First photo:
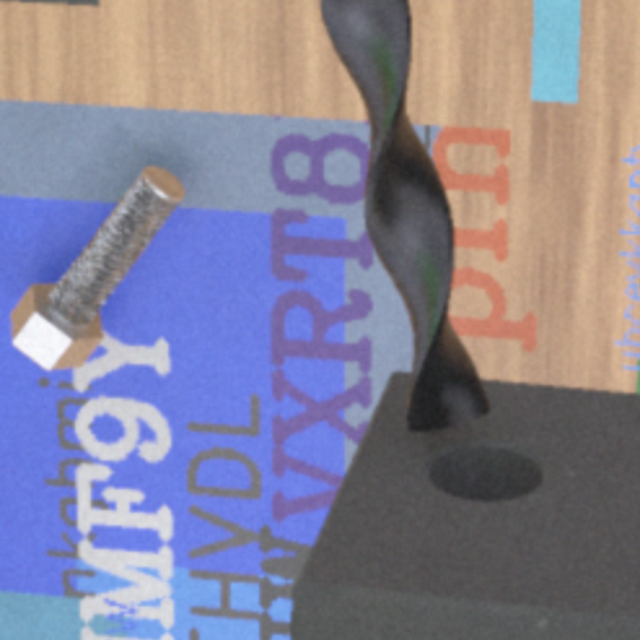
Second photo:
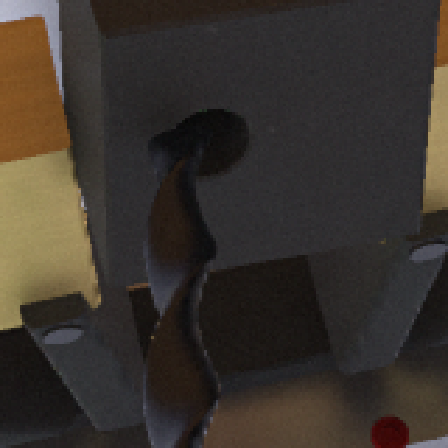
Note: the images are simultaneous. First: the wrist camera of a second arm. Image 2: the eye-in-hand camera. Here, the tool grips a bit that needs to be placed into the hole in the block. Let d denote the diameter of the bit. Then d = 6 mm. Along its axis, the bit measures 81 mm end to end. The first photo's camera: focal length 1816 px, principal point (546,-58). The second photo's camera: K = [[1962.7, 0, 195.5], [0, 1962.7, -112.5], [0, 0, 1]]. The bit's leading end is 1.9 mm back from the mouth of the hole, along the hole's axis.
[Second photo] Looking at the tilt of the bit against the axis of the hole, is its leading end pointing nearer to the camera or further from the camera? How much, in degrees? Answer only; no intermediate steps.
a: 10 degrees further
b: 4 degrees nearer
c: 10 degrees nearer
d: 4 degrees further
d
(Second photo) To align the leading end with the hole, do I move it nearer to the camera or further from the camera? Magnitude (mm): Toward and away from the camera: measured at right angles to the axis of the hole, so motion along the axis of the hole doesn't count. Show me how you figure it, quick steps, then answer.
The second photo: leading end at (180,139), hole at (208,145)
The first photo: leading end at (449,419), hole at (485,470)
Let g be the gap along the axis, d the offset away from the second photo's camera, and s the offset to the right in the second photo
s ≈ -2.2 mm
In the second photo it looks -1.4 mm out along the axis: 0.69 g + 0.72 d + 0.01 s = -1.4
In the first photo it looks 3.3 mm out along the axis: 0.88 g - 0.47 d + 0.06 s = 3.3
Solving: g = 1.9 mm, d = -3.7 mm
Answer: Further, 3.7 mm
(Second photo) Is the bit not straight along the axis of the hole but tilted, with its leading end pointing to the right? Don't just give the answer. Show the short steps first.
Leading end at (180,139)
30 mm back along its center line: (182,403)
If it were straight, that would be at (273,397)
The difference has a component of 87.7 px to the left
At about 13.33 px/mm, that's 87.7 / 13.33 = 6.6 mm
Its tail end leans asin(6.6 / 30) = 13° that way, so its leading end points to the right
Answer: Yes
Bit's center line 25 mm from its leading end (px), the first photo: (379,77)
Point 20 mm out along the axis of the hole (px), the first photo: (497,192)
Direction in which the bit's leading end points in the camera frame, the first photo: [0.18, 0.97, 0.17]
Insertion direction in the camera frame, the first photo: [-0.05, 0.98, 0.21]
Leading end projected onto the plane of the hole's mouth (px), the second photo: (175,124)
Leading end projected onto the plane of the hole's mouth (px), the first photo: (449,444)
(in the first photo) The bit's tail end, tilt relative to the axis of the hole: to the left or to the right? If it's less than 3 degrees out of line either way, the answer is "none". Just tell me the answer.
Left
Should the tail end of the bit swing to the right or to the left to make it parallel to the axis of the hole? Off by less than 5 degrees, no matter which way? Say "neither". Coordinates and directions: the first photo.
Right
